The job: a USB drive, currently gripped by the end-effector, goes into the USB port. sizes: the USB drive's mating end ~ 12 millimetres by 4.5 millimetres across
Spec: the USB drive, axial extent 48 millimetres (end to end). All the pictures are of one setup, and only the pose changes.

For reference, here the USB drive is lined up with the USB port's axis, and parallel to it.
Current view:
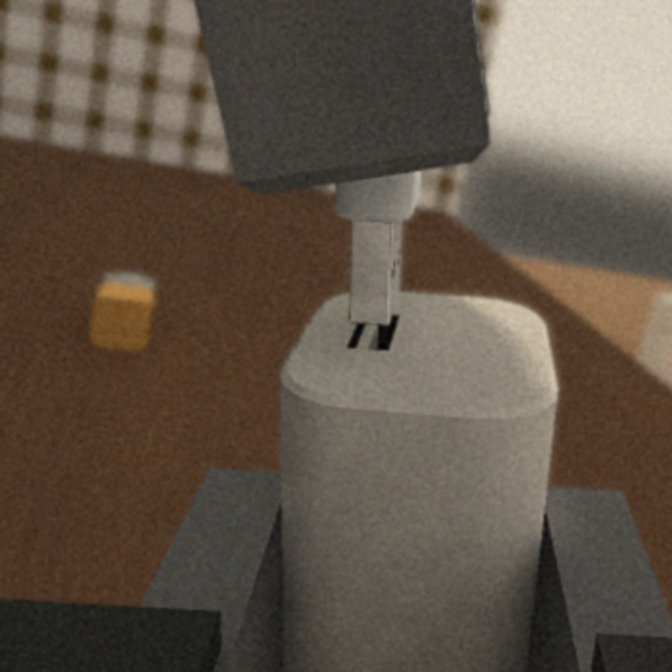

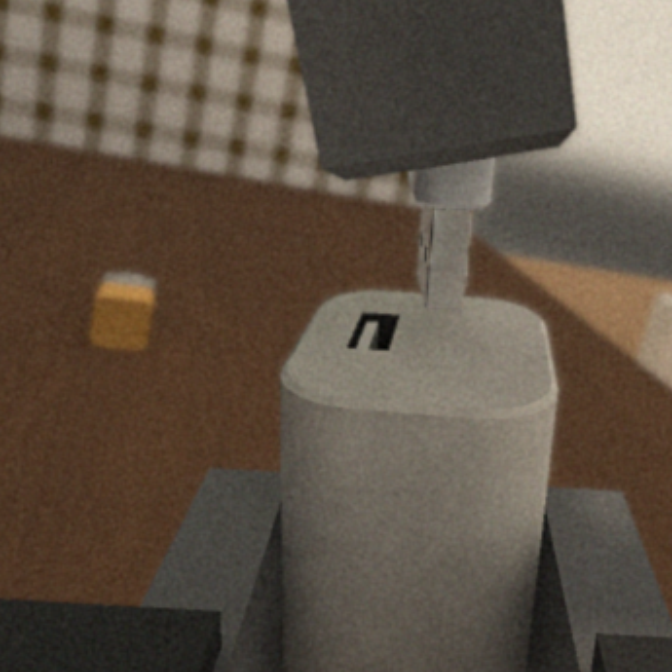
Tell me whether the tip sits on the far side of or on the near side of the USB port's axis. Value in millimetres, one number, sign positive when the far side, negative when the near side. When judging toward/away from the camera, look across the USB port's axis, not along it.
+2.3

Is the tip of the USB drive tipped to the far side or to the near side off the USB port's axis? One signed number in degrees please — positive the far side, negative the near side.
+2

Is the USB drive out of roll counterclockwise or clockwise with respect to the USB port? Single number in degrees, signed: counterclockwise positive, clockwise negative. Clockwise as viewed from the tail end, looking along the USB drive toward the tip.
+10

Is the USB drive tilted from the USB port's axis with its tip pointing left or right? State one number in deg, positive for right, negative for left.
-1
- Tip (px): [438, 292]
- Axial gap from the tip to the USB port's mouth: 4.4 mm

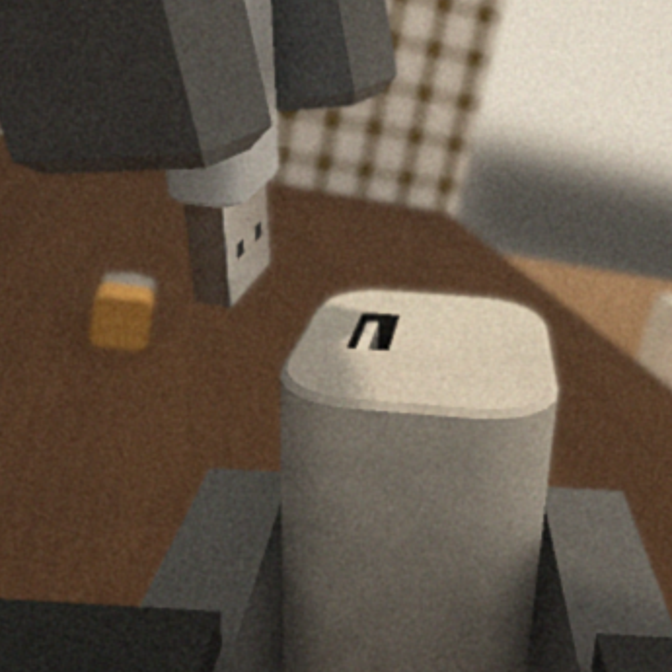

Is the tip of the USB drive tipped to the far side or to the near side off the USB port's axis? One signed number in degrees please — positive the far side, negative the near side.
+9

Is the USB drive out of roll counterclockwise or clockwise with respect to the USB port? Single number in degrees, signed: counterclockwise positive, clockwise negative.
-7

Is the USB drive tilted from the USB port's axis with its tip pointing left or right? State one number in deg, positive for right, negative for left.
+2
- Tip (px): [234, 282]
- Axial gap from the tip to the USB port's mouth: 5.5 mm

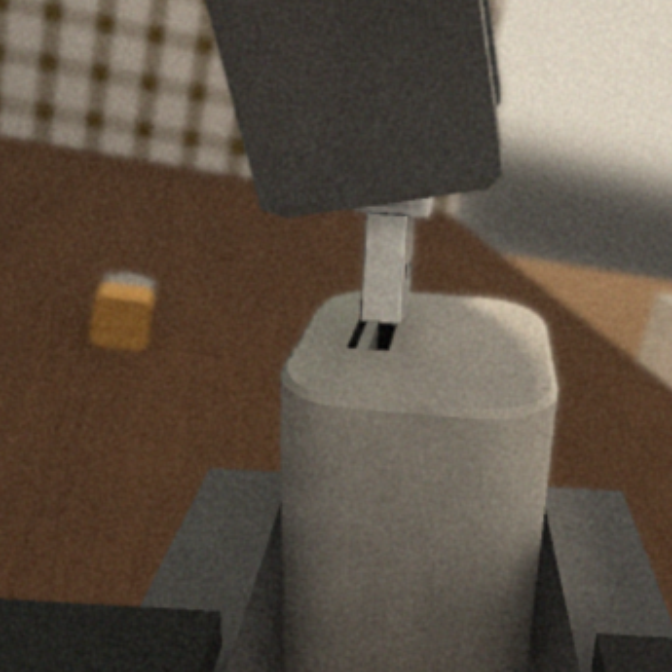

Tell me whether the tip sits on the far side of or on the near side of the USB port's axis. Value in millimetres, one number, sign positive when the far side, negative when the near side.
-1.6

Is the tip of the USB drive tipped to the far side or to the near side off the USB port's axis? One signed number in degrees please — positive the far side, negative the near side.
-14

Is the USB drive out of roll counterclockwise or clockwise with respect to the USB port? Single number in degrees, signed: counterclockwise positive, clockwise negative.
0

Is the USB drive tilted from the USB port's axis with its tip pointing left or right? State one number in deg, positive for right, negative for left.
-2
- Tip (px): [385, 317]
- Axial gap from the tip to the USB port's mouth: 2.2 mm

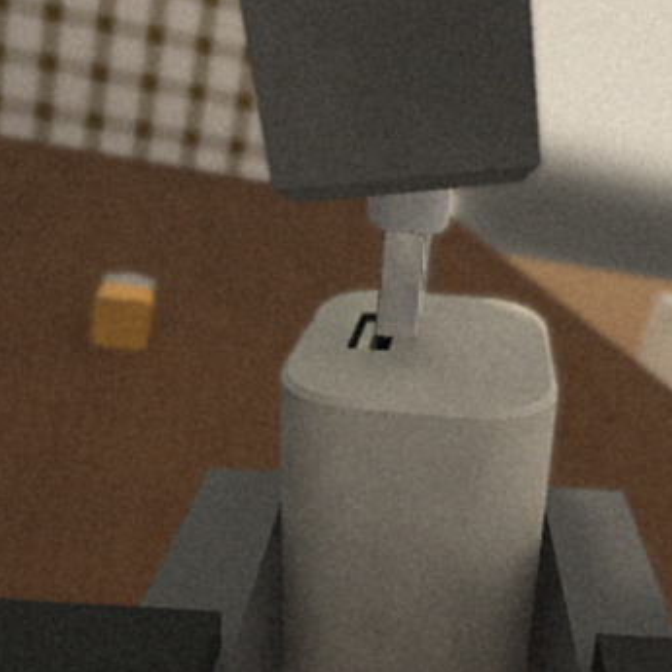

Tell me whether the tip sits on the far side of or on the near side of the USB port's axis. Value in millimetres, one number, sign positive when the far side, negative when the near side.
-3.2

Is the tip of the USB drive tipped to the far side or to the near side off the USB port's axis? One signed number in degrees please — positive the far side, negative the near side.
+1

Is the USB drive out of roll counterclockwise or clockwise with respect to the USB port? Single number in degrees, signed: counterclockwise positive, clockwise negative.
0

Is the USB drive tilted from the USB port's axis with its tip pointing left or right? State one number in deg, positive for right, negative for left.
-3
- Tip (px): [400, 318]
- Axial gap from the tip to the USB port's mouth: 2.9 mm

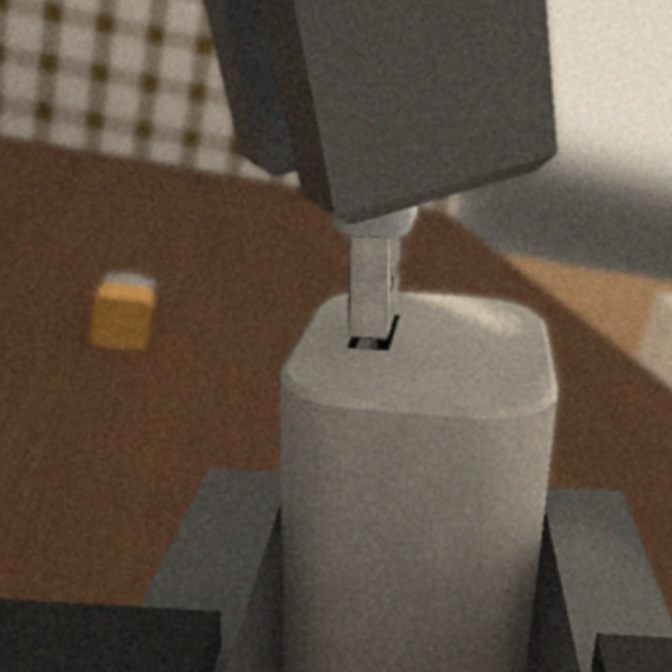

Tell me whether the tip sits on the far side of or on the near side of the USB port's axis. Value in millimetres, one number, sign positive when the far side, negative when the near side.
0.0

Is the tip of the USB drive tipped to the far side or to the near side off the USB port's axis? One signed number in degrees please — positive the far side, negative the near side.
0

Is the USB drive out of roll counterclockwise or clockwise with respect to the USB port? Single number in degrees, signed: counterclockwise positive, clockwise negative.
0

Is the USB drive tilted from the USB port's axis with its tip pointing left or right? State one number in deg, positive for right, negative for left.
0
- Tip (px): [373, 320]
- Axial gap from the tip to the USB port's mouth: 1.2 mm
